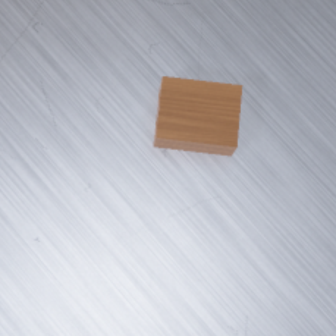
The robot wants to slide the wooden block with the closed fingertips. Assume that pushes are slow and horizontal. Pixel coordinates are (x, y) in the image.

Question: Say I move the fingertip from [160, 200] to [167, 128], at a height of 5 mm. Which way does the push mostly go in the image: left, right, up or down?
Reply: up

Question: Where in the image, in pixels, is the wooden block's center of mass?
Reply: [197, 116]

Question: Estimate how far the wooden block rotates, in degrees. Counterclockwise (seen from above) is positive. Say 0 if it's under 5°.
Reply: -38
